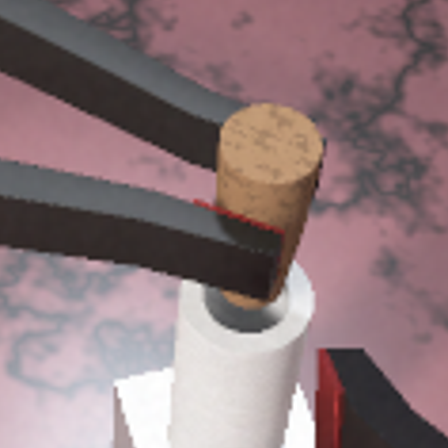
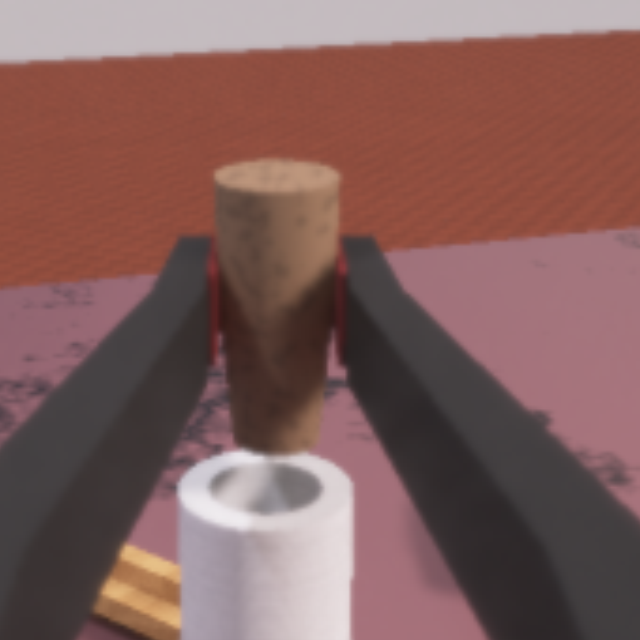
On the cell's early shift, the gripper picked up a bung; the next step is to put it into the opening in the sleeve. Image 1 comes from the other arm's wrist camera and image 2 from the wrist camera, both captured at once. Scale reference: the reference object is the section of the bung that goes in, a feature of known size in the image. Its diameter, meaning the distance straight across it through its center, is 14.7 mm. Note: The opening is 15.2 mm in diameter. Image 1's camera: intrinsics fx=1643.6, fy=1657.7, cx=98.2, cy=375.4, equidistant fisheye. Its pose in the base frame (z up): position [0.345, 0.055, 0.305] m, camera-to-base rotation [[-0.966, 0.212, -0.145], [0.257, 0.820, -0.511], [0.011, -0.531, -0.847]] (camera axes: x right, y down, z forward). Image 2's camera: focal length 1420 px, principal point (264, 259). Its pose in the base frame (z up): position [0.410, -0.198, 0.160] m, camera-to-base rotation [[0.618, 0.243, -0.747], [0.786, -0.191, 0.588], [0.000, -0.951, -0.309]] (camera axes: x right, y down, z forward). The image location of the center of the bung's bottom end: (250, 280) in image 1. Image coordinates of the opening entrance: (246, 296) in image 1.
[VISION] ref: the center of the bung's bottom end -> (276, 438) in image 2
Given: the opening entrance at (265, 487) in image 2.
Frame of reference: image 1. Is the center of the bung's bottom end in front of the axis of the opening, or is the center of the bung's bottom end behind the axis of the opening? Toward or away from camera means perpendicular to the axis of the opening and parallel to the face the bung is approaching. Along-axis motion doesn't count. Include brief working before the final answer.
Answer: Image 1: tip at (250, 280), opening at (246, 296)
Image 2: tip at (276, 438), opening at (265, 487)
Let g be the gap along the axis, d the offset away from image 1's camera, and s the offset to the right in image 1
s ≈ 0.3 mm
In image 1 it looks 2.7 mm out along the axis: 0.58 g + 0.82 d = 2.7
In image 2 it looks 6.3 mm out along the axis: 0.89 g - 0.11 d + 0.44 s = 6.3
Solving: g = 6.7 mm, d = -1.5 mm
Final answer: in front
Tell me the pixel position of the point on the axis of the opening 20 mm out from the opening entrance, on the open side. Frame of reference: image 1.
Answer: (257, 225)
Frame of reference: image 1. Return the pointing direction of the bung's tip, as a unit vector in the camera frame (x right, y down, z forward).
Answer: [-0.01, 0.53, 0.85]
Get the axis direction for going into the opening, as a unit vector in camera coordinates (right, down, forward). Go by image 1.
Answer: [-0.01, 0.53, 0.85]
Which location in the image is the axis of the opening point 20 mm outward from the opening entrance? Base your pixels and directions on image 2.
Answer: (265, 346)
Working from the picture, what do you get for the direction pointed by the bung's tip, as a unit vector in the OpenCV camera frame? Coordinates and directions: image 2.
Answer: [0.00, 0.95, 0.31]
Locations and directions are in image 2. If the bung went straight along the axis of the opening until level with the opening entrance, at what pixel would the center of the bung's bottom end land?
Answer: (275, 485)
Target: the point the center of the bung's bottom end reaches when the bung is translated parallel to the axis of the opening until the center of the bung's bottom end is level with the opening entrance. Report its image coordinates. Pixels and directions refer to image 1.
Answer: (247, 303)
